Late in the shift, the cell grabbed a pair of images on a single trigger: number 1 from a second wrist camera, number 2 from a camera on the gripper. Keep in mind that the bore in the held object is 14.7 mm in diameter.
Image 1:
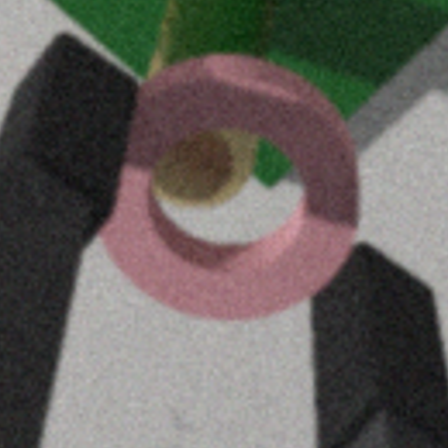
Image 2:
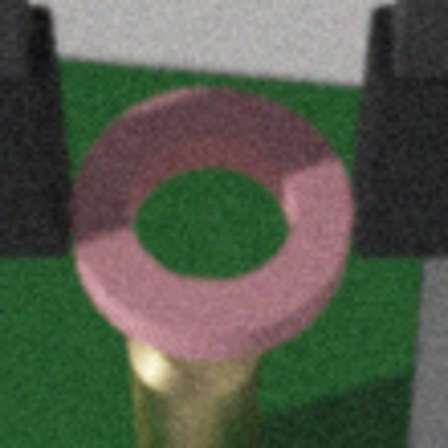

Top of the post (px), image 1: [190, 163]
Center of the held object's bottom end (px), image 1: [228, 174]
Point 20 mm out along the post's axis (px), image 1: [168, 274]
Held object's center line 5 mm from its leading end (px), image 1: [225, 200]
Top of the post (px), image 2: [195, 329]
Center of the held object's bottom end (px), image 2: [211, 237]
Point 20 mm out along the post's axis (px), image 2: [193, 231]
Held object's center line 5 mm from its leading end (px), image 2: [212, 209]
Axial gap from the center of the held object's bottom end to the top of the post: 8.1 mm
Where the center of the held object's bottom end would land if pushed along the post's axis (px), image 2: [211, 276]
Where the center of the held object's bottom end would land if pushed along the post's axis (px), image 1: [234, 133]
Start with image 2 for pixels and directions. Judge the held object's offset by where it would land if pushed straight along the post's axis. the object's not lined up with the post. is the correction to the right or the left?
to the left
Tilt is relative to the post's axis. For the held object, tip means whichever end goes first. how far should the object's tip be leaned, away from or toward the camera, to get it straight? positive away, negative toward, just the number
+3°
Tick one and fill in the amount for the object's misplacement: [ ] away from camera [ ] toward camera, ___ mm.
Away from camera, 5.4 mm
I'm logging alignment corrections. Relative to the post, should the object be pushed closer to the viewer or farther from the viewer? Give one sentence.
It should be pushed closer to the viewer.
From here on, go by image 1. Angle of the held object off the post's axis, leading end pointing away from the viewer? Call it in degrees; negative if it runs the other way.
2
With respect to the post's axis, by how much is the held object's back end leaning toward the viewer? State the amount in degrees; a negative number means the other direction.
2
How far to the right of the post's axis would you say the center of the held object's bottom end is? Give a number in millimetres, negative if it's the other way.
3.8
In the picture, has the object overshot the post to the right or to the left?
It has overshot to the right.
